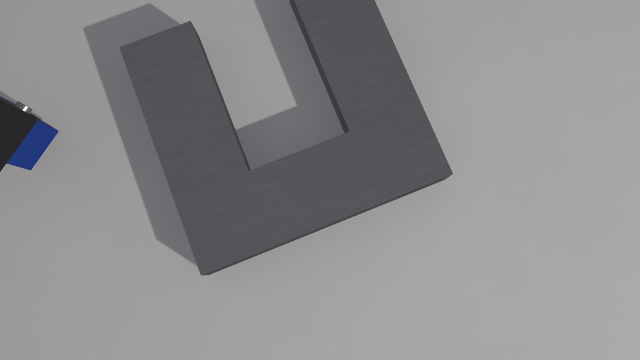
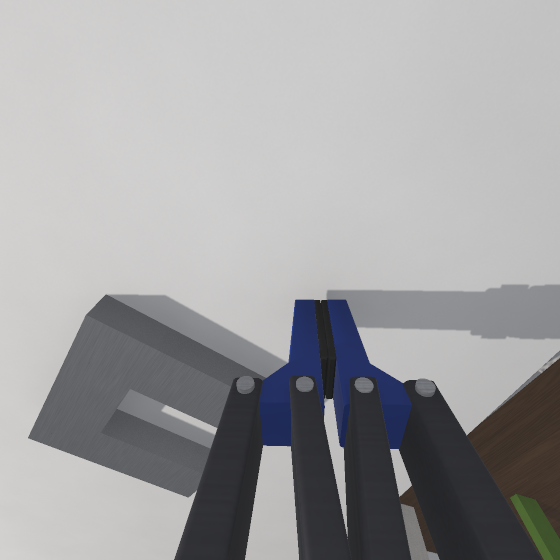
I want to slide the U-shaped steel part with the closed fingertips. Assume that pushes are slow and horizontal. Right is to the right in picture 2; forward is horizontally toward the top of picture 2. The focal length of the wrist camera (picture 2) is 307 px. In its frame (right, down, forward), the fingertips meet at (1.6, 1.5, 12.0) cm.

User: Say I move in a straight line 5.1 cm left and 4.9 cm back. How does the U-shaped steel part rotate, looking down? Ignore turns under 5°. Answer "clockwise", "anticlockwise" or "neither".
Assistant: clockwise
